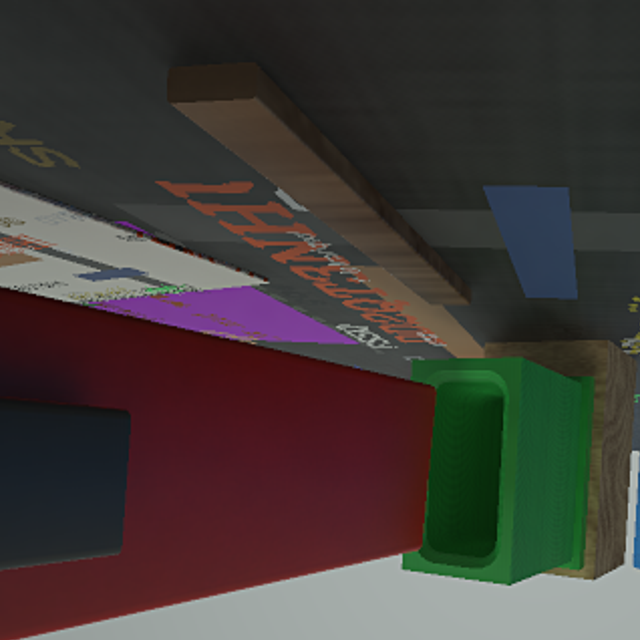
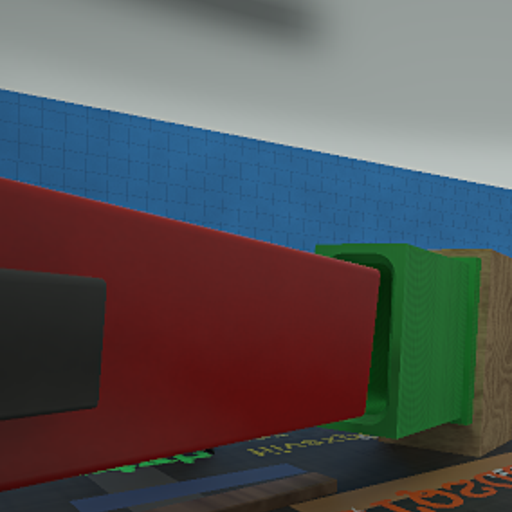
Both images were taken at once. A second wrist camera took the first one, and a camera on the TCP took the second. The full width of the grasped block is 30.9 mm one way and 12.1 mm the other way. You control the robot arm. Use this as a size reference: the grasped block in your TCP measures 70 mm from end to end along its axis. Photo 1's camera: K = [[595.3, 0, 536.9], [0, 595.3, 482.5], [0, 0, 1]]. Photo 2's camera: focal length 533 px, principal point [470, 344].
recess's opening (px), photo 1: [459, 468]
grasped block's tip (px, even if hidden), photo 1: [404, 465]
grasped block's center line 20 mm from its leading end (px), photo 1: [329, 465]
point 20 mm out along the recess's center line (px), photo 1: [398, 467]
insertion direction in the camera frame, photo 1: [0.39, -0.01, 0.92]
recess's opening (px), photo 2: [354, 338]
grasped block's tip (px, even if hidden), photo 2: [350, 340]
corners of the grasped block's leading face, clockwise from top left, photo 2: [338, 269], [379, 273], [363, 412], [323, 404]
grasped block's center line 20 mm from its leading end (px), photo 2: [283, 339]
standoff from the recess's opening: 9.8 mm
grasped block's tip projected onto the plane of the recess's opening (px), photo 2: [376, 340]
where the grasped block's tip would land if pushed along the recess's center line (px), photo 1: [433, 466]
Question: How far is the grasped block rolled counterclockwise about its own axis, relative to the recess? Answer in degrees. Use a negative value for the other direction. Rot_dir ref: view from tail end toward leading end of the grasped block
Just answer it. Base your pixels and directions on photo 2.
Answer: -4
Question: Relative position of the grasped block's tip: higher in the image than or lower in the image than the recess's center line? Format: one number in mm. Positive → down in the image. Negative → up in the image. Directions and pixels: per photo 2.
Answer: +0.5
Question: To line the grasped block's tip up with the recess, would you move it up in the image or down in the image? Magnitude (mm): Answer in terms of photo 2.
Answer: 0.5 mm up
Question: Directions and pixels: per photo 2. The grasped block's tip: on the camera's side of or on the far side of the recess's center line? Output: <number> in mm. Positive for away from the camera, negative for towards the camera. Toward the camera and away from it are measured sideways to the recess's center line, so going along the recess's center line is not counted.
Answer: -6.0
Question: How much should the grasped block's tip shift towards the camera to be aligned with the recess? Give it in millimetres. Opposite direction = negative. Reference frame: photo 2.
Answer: -6.0
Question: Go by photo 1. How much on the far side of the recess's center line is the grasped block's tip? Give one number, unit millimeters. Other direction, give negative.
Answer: +6.0
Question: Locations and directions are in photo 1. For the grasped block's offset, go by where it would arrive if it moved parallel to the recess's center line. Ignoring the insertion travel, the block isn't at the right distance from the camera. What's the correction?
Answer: Bring it closer to the camera.
